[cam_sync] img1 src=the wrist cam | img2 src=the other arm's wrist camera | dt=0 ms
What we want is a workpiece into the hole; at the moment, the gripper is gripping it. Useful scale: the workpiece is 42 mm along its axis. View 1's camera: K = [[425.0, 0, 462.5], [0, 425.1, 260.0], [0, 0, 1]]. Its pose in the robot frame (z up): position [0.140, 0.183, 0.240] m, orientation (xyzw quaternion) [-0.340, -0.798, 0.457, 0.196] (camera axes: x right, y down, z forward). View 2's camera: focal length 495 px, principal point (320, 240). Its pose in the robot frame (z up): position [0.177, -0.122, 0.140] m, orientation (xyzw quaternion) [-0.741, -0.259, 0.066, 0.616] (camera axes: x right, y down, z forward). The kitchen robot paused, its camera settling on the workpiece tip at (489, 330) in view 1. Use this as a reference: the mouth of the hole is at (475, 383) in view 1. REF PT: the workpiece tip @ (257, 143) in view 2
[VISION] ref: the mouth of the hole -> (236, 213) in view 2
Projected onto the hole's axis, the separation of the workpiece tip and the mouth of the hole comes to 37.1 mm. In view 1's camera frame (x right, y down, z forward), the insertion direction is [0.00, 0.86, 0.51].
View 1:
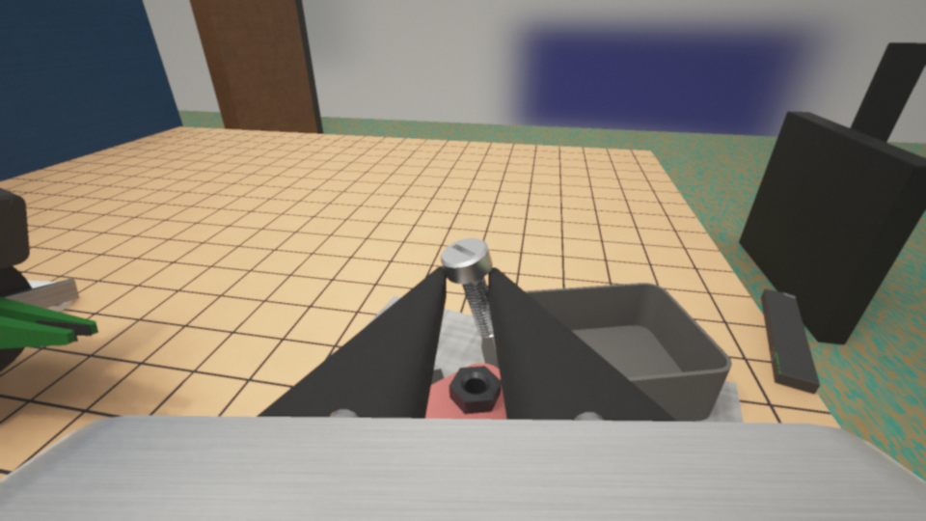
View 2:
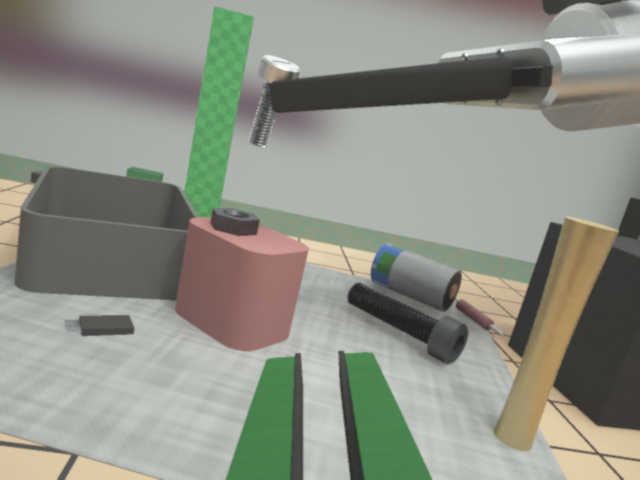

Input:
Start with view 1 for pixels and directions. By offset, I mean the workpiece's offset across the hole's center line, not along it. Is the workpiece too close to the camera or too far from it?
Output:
Too close

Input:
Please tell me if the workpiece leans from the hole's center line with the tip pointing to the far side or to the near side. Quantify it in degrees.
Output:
Far side, 4.1 degrees

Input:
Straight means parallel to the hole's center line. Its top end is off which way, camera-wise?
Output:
Toward the camera.

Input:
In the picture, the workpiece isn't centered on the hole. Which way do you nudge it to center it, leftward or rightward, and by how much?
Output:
Leftward, 6 mm

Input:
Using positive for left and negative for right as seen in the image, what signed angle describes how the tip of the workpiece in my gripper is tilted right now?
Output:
-15.4°

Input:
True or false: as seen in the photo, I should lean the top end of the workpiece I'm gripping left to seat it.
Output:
False
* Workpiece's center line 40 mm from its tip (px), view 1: (464, 255)
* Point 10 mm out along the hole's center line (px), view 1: (475, 367)
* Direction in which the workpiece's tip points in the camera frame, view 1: [0.27, 0.80, 0.53]
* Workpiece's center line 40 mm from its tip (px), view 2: (280, 67)
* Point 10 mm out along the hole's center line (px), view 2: (239, 195)
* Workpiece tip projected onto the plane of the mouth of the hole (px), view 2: (244, 212)
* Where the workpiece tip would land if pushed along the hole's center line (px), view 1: (486, 390)

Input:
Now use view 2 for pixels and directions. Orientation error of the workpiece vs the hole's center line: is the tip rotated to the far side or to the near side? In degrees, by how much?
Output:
Far side, 15.0 degrees

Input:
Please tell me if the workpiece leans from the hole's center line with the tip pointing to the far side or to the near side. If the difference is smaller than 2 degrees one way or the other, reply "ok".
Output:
Far side
